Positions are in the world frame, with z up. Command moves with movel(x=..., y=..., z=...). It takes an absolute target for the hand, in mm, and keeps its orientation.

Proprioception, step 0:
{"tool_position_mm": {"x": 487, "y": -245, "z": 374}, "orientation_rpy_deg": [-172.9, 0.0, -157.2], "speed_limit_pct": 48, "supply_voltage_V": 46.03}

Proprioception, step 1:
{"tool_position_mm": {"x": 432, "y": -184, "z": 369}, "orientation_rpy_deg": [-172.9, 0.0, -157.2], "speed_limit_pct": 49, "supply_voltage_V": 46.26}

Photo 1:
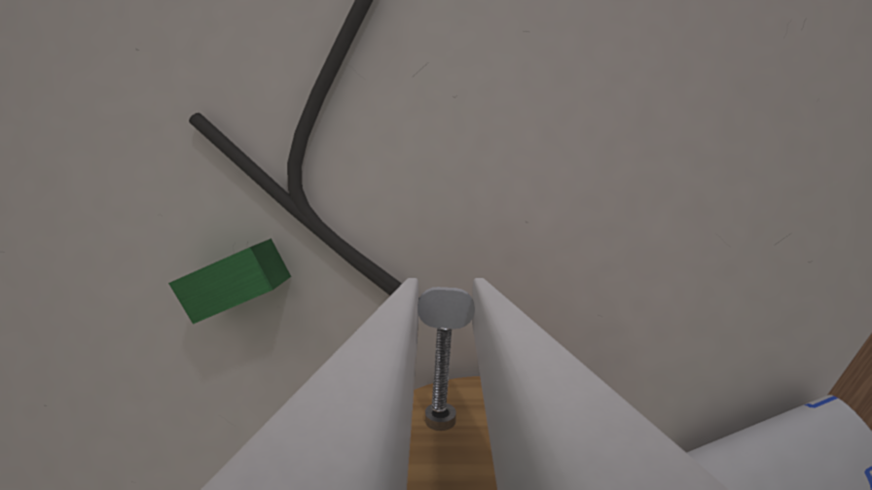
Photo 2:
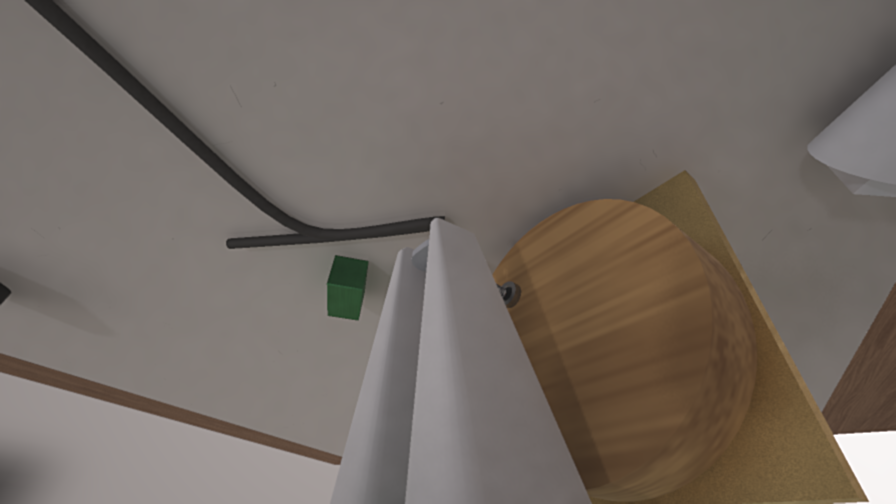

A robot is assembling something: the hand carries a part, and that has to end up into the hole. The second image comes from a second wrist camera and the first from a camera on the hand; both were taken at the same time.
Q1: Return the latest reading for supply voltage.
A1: 46.26 V
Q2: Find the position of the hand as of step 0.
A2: {"x": 487, "y": -245, "z": 374}
